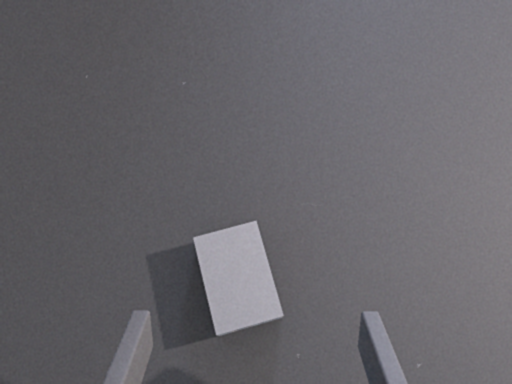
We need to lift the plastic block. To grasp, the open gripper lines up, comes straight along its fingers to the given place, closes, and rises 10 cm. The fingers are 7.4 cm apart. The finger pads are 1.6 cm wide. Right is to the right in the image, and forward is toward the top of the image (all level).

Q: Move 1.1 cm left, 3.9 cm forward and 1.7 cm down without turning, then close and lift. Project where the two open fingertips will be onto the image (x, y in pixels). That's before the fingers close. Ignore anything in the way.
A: (141, 233) and (317, 234)

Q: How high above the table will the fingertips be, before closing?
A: 2.9 cm

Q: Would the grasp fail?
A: Yes
